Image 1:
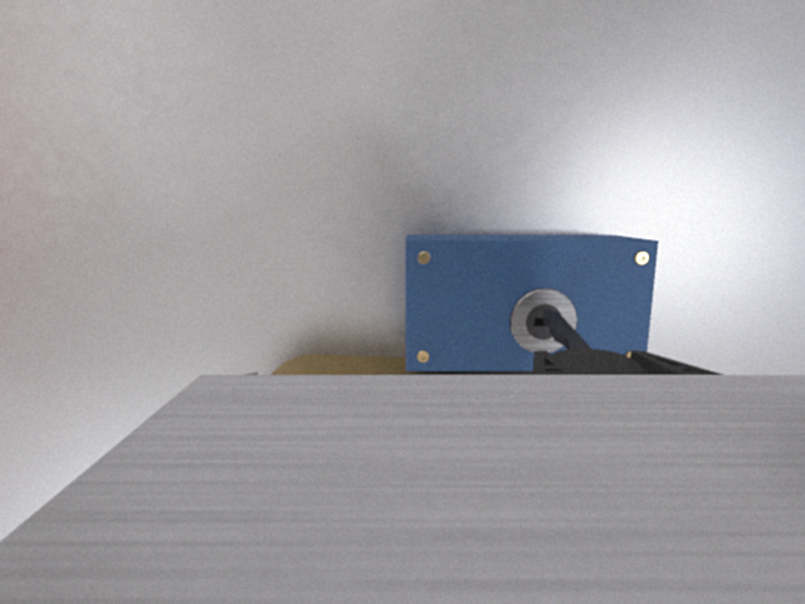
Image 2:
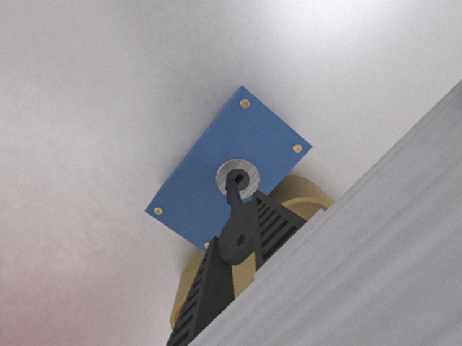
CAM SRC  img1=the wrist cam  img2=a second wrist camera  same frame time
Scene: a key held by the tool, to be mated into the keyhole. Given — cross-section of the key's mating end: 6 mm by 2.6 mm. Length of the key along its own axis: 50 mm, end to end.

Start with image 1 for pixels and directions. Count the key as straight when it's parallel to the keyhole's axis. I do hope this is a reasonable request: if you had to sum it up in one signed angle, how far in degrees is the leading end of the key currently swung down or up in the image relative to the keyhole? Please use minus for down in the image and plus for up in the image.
+8.2°
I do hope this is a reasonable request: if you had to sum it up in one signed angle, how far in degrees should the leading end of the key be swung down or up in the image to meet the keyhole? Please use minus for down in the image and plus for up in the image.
-8.2°
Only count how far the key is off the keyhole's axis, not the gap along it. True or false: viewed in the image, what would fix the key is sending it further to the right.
True
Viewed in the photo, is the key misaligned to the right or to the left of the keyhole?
Left
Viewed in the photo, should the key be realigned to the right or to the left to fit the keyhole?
Right
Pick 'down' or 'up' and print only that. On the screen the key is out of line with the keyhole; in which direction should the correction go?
down
